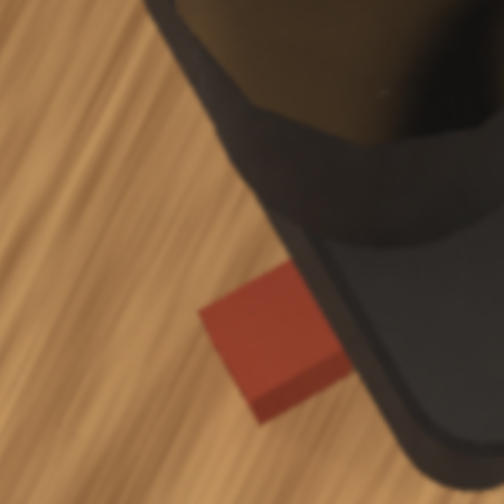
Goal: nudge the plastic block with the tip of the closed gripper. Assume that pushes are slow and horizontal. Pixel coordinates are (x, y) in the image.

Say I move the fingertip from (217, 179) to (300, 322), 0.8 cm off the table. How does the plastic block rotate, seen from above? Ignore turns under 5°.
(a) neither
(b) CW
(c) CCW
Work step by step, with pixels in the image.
In the image, it goes mostly down.
The center of mass is at (277, 344). Projected to the push's height, it's at (280, 353).
The push's line passes right of the center of mass.
Pushing down, right of the center of mass, turns it clockwise.
Answer: b
